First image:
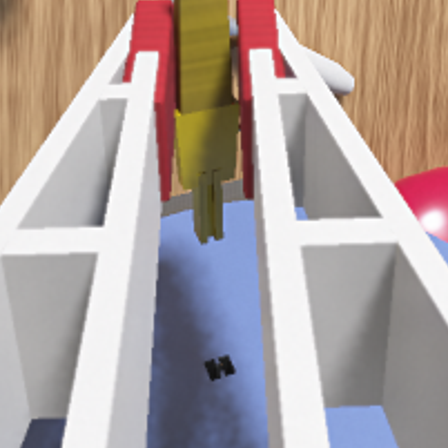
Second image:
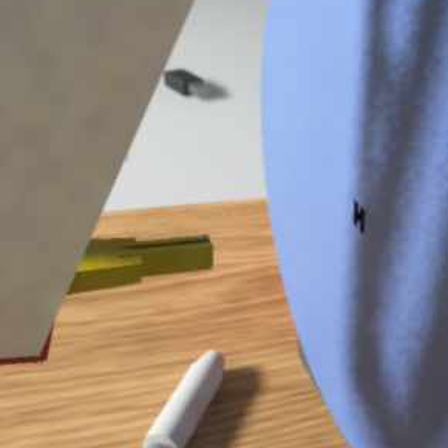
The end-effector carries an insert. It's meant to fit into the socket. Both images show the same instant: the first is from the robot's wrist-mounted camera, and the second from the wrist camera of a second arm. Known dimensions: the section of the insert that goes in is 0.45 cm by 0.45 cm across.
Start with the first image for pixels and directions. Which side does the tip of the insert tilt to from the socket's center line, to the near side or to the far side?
Far side

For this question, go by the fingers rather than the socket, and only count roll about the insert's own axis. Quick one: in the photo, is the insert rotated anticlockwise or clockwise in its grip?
It's rotated anticlockwise in its grip.

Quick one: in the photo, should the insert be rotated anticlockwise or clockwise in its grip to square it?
It should be rotated clockwise in its grip.

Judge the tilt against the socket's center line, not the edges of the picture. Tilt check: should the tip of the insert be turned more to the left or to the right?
right

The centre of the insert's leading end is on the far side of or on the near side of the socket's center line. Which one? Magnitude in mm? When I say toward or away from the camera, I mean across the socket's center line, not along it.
2.2 mm to the far side
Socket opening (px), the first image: (219, 367)
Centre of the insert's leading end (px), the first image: (208, 235)
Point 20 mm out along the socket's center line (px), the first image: (211, 280)
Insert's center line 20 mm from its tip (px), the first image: (205, 142)
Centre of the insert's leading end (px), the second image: (210, 251)
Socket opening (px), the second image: (358, 217)
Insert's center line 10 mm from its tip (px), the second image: (152, 257)
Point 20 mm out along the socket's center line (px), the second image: (257, 235)
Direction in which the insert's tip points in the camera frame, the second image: [0.92, -0.02, 0.39]
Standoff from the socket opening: 28.2 mm
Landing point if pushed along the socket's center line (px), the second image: (356, 225)
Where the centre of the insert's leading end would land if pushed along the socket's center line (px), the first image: (220, 358)

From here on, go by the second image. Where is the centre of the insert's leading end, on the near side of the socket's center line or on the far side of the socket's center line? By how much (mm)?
1.8 mm to the far side

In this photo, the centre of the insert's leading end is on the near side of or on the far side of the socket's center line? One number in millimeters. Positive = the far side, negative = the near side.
1.8
